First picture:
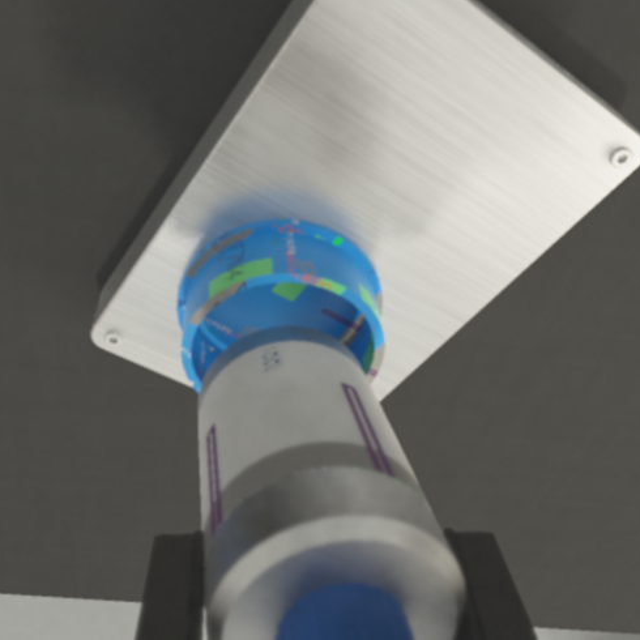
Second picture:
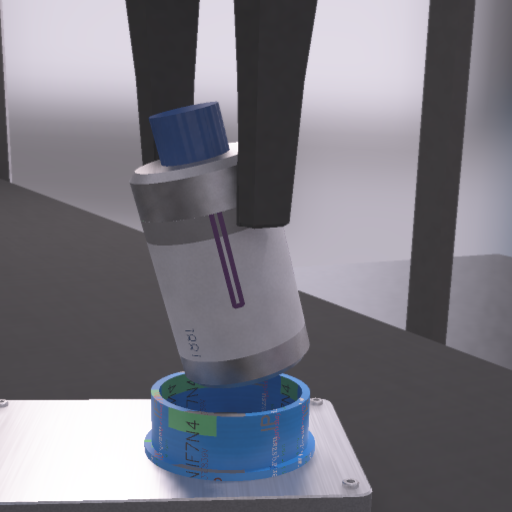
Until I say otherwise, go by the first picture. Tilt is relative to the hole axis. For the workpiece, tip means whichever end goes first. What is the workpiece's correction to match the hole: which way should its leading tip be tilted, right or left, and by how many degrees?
Right, 6 degrees

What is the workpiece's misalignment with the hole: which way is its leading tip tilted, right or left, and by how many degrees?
Left, 6 degrees

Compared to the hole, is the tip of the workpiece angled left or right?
Left.

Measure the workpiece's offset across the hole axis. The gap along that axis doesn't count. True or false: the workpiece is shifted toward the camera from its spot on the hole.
False

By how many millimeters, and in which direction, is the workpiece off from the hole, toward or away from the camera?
5.6 mm away from the camera

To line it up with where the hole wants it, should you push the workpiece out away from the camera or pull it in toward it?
Pull in

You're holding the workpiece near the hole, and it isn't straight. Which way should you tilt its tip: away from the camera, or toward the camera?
toward

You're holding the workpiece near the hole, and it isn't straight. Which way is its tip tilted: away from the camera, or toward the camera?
away

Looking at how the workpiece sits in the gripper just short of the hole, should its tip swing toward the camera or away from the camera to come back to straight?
Its tip should swing 14° toward the camera.

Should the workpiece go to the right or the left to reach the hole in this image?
The right

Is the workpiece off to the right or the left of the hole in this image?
The left

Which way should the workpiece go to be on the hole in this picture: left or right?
right
